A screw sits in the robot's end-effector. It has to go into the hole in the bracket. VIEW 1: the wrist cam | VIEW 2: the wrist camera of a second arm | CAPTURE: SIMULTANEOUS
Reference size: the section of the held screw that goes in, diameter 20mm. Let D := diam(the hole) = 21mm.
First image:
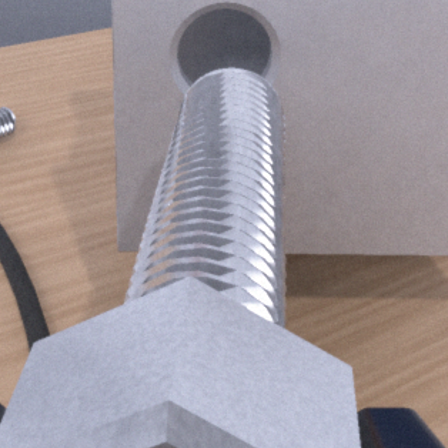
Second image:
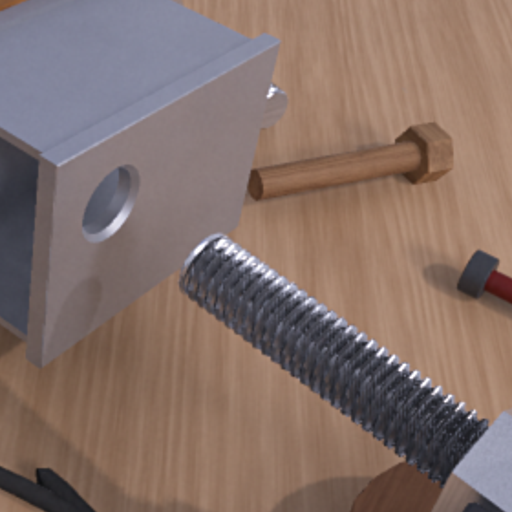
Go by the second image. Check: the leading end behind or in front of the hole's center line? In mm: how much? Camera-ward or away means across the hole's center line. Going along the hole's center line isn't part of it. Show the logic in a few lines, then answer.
The second image: leading end at (202, 262), hole at (111, 204)
The first image: leading end at (231, 115), hole at (224, 57)
Let g be the gap along the axis, d the offset away from the second image's camera, and s the offset downward in the second image
s ≈ 0.8 mm
In the second image it looks 29.0 mm out along the axis: 0.88 g + 0.48 d = 29.0
In the first image it looks -0.2 mm across the axis (right is positive): 0.62 d - 0.79 s = -0.2
Solving: g = 32.6 mm, d = 0.7 mm
Answer: 0.7 mm behind
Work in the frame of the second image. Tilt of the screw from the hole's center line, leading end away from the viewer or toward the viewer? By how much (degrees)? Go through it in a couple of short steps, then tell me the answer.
If it were straight, the screw would be seen about 67° from end-on
It's seen about 64° from end-on
Its back end leans 67 - 64 = 3° toward the viewer, so its leading end points away from the viewer
Answer: 3° away
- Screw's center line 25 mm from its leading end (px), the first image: (223, 172)
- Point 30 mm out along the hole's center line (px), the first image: (231, 105)
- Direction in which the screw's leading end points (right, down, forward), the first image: [0.14, -0.44, 0.89]
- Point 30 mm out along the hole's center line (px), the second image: (195, 255)
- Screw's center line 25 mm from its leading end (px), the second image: (272, 314)
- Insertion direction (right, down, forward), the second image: [-0.75, -0.49, 0.43]
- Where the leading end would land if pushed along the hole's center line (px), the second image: (111, 207)
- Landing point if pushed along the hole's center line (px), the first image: (224, 62)
